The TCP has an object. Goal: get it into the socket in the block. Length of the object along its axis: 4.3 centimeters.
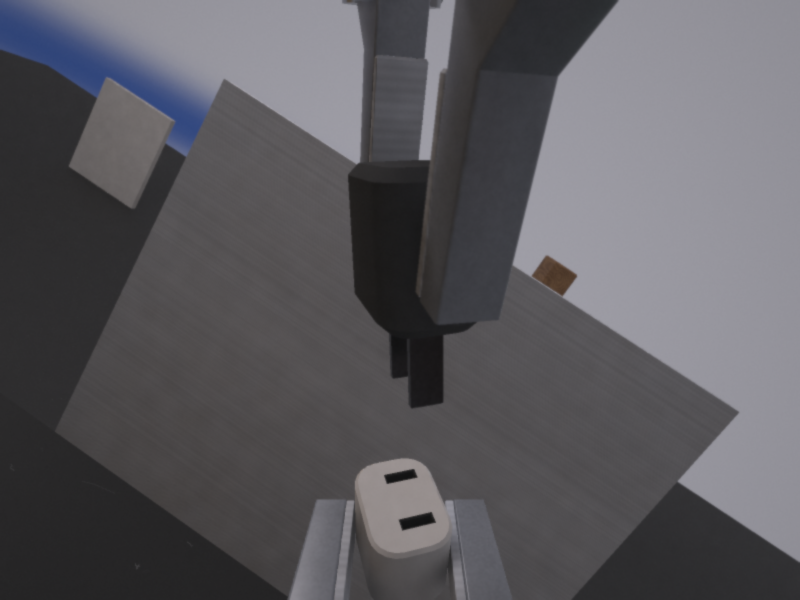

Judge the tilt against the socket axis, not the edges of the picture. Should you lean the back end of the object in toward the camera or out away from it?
toward
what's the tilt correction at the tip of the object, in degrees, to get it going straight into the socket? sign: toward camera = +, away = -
-10°
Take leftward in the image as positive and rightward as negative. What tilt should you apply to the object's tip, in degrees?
4°
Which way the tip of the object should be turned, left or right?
It should be turned to the left.
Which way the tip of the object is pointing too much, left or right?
It points too much to the right.
